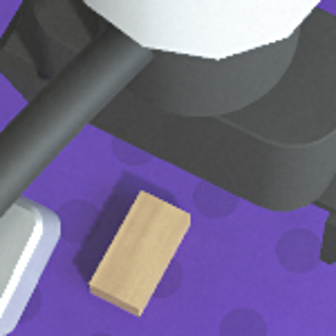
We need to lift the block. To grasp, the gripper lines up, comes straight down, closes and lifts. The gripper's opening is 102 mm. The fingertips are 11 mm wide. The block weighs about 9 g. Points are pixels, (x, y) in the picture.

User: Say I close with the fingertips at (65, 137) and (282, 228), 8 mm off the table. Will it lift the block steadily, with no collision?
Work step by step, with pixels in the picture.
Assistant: Way in: clear.
Between the pads: nothing. They close 5 mm to the side of it.
Answer: No
